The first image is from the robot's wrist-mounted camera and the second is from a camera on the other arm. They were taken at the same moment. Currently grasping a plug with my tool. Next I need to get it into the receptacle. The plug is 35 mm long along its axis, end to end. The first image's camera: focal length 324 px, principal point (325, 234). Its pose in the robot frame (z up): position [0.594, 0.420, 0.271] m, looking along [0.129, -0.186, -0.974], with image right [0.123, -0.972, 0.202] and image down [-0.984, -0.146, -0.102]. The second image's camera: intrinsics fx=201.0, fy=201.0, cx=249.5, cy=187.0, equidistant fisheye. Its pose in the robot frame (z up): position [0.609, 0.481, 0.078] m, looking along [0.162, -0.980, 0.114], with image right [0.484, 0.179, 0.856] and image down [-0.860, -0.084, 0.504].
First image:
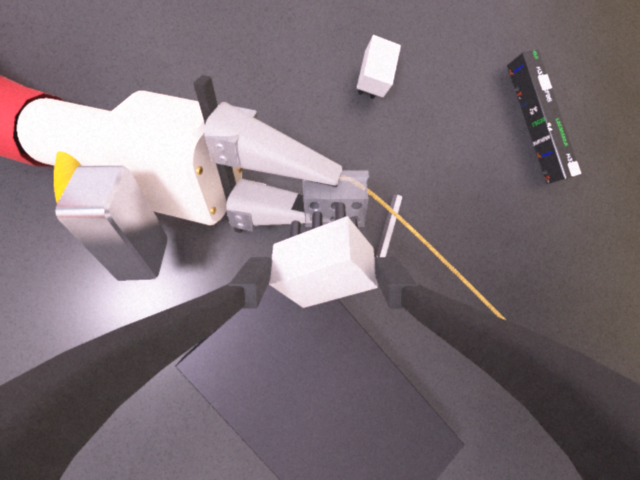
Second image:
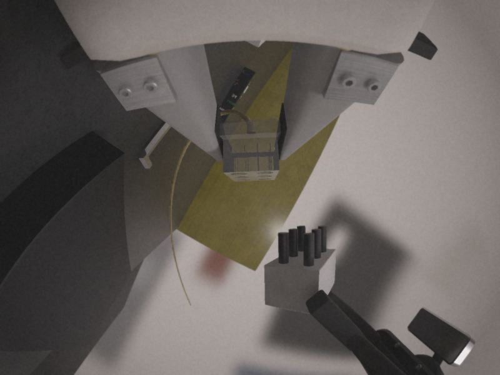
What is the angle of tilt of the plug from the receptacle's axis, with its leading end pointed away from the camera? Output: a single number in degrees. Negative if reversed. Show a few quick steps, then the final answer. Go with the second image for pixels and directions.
If it were straight, the plug would be seen about 98° from end-on
It's seen about 98° from end-on
Its tail end leans 98 - 98 = 0°
=> 0

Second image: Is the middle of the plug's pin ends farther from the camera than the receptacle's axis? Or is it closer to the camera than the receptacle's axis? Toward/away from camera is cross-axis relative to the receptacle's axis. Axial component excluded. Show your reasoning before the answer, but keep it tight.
The second image: leading end at (304, 229), receptacle at (253, 176)
The first image: leading end at (323, 222), receptacle at (335, 213)
Let g be the gap along the axis, d the offset away from the second image's camera, and s the offset to the right in the second image
s ≈ 24.9 mm
In the second image it looks 26.1 mm out along the axis: 0.99 g + 0.13 d - 0.02 s = 26.1
In the first image it looks -5.6 mm across the axis (right is positive): 1.0 d - 0.04 s = -5.6
Solving: g = 27.5 mm, d = -4.6 mm
=> Closer

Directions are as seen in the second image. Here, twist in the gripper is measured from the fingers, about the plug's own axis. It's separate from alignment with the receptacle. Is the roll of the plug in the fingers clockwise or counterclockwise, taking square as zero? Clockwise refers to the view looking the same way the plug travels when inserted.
Counterclockwise

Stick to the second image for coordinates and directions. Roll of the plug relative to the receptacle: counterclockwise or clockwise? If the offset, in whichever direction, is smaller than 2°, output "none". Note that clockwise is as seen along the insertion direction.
Counterclockwise

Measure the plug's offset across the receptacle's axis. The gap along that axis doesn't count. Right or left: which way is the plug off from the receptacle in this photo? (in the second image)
It's off to the right.
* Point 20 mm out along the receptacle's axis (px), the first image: (336, 240)
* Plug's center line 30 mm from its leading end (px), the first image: (323, 276)
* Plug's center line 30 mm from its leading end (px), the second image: (304, 286)
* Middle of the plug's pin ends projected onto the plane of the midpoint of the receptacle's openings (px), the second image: (302, 173)
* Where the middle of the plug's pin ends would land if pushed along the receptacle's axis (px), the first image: (324, 182)
